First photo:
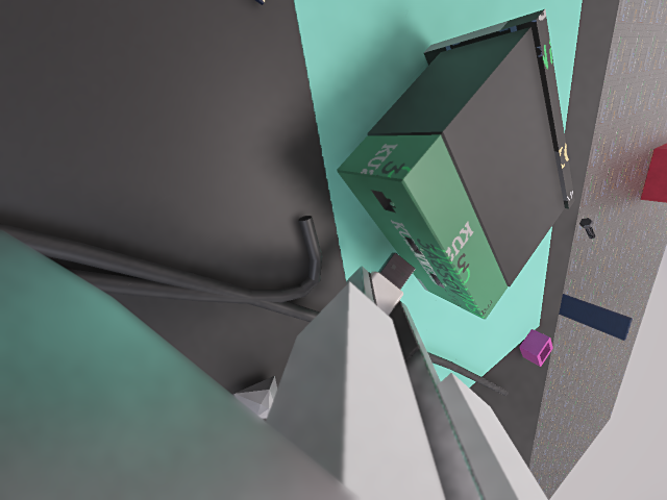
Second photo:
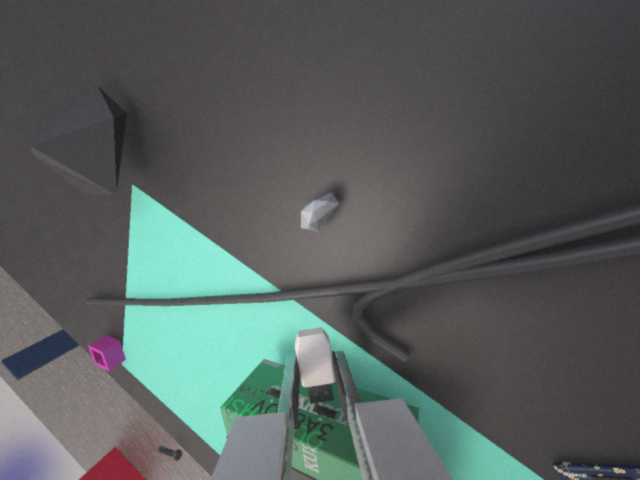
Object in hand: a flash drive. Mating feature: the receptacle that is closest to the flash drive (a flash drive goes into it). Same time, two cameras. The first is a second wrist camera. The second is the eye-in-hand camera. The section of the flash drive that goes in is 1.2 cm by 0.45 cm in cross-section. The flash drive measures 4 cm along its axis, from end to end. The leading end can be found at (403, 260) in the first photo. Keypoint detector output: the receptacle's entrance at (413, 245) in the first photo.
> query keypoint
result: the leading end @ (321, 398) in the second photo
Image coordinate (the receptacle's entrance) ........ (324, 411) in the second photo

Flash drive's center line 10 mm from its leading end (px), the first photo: (390, 278)
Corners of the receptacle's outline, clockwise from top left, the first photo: (403, 235), (411, 238), (422, 255), (414, 252)
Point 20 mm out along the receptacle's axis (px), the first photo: (386, 279)
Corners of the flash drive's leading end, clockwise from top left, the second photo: (309, 397), (332, 393), (333, 400), (310, 404)
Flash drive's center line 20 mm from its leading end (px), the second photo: (316, 366)
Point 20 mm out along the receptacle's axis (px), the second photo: (321, 381)
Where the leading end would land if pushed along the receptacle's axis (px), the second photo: (322, 410)
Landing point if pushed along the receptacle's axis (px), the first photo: (414, 247)
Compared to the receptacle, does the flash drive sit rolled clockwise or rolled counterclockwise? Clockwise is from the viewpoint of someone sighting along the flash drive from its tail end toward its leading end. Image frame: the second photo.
Counterclockwise
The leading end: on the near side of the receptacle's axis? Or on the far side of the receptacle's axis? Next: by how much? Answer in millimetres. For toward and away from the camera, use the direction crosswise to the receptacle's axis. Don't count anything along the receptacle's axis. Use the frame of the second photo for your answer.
0.5 mm to the far side
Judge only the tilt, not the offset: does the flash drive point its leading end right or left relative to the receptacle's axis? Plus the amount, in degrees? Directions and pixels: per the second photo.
3° right
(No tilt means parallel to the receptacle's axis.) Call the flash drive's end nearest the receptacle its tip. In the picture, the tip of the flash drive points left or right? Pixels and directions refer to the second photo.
right
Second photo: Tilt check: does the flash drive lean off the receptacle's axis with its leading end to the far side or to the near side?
Near side
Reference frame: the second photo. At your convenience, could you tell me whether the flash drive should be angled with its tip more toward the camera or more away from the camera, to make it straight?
Away
